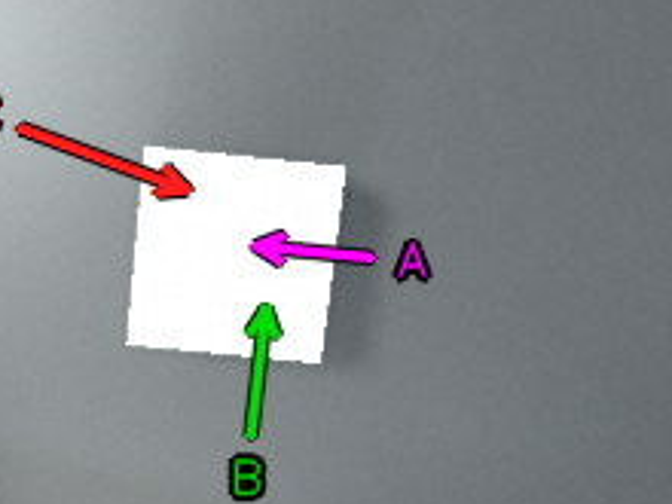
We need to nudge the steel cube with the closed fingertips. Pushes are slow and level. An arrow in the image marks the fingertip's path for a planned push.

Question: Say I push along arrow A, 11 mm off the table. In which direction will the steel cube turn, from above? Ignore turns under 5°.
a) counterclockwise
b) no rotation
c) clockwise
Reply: b
